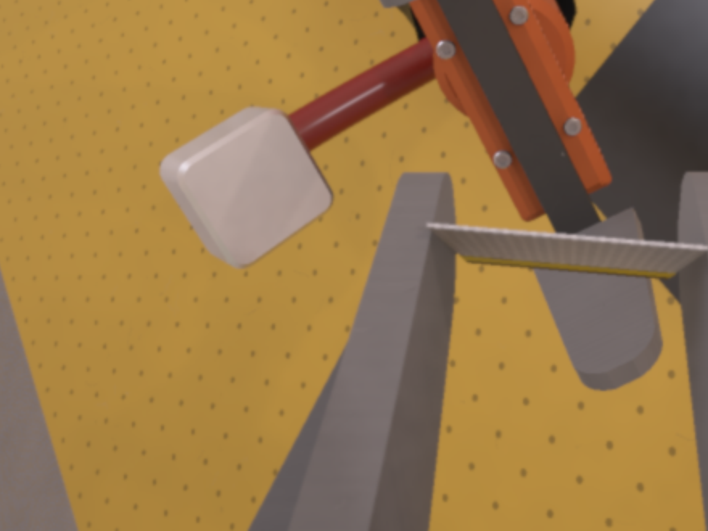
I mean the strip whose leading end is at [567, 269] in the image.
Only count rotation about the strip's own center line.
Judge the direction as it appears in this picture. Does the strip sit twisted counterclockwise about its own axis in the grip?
no
